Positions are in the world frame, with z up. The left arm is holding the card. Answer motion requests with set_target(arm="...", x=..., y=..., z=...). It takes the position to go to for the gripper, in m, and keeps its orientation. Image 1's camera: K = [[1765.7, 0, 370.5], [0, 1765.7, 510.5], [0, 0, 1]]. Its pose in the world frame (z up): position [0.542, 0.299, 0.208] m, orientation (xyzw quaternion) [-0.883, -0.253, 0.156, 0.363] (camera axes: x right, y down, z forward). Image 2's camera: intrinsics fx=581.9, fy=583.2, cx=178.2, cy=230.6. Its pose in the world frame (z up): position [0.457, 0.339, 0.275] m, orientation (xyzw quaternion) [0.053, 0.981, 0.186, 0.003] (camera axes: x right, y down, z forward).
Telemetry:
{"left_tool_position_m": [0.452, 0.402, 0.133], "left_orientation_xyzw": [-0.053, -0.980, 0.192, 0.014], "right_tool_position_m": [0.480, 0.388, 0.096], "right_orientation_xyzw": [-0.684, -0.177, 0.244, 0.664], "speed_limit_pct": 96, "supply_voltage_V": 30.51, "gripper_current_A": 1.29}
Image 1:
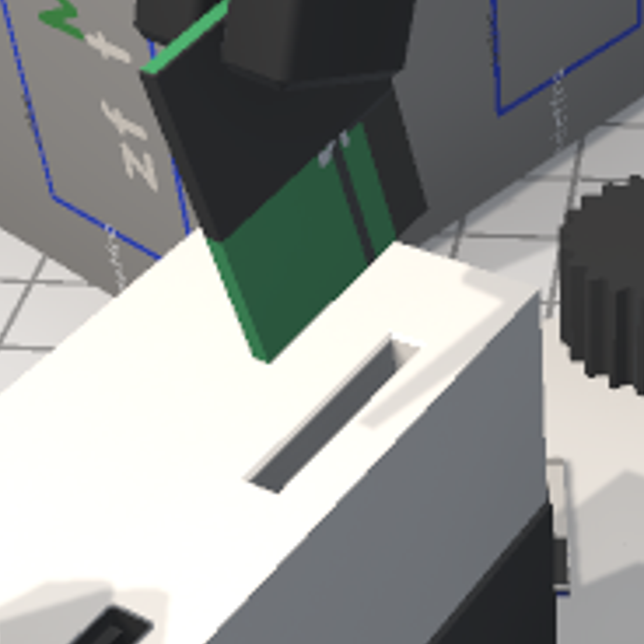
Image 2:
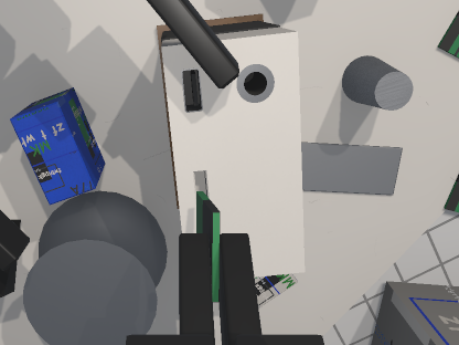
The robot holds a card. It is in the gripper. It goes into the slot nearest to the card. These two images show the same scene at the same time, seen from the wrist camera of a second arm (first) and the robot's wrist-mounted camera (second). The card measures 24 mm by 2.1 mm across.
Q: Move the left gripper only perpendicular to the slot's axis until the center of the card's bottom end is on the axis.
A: set_target(arm="left", x=0.450, y=0.401, z=0.133)

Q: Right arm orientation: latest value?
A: [-0.684, -0.177, 0.244, 0.664]

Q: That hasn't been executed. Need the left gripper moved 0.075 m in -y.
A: set_target(arm="left", x=0.452, y=0.327, z=0.133)
